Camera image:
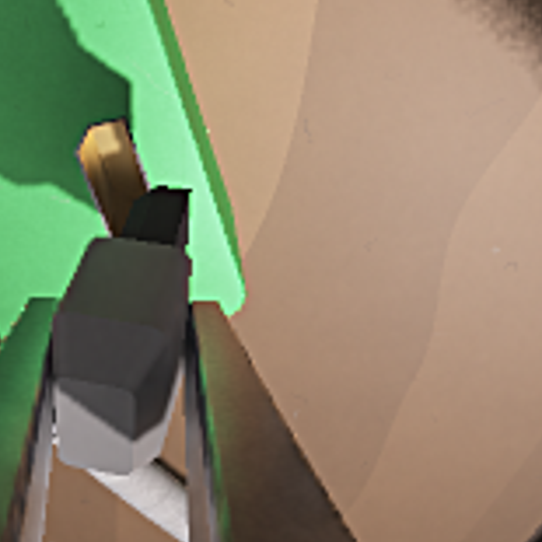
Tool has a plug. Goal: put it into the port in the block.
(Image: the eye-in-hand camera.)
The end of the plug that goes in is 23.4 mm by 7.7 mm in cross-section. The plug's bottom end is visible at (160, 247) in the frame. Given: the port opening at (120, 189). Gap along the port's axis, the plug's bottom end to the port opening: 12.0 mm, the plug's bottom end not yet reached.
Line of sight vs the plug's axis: 43°
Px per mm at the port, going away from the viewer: 5.3
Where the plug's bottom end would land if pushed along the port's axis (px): (159, 200)
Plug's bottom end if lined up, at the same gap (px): (118, 235)
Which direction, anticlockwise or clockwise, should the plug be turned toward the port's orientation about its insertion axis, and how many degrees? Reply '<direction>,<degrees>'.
anticlockwise,18
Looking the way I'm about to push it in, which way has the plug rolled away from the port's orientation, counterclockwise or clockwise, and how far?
Clockwise, 18°.
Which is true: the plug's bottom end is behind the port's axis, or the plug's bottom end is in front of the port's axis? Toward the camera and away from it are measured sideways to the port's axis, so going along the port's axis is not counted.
Behind
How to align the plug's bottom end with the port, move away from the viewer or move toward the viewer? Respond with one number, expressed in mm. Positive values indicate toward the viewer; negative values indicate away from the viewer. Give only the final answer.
2
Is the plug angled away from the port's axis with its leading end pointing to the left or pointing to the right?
Right
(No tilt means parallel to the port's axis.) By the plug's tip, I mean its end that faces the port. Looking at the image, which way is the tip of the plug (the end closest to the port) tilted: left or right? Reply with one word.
right
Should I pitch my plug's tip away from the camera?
Yes.
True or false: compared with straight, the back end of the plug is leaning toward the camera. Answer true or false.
false
